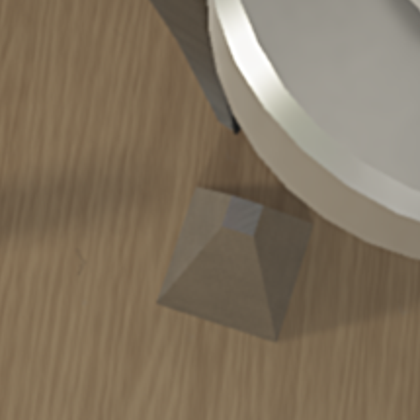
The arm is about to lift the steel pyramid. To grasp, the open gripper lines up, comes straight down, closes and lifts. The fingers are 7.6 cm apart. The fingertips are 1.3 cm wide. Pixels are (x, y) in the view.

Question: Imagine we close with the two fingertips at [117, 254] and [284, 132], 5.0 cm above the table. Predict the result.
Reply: It slips out as the fingers close.
